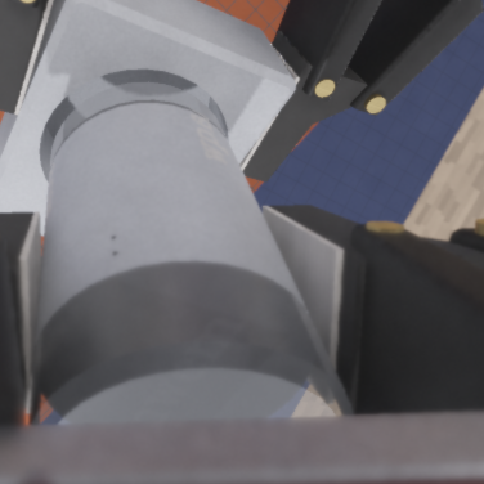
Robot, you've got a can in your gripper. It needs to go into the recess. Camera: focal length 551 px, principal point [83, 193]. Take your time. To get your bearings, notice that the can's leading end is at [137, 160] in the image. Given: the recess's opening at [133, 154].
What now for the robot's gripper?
Swing the can's back end 6.4° to the far side, pivoting on its leading end. Move the can 4 mm to the far side. Then push it straight in.
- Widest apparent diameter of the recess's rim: 190 px
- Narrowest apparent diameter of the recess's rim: 151 px
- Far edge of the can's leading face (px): [147, 221]
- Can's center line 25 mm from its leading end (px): [148, 222]
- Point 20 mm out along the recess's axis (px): [142, 206]
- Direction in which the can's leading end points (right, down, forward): [-0.01, -0.56, 0.83]
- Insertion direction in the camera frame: [-0.03, -0.65, 0.76]
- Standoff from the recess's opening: 8 mm
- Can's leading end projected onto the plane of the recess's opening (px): [134, 142]
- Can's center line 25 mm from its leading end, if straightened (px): [149, 233]
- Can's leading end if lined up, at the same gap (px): [136, 172]
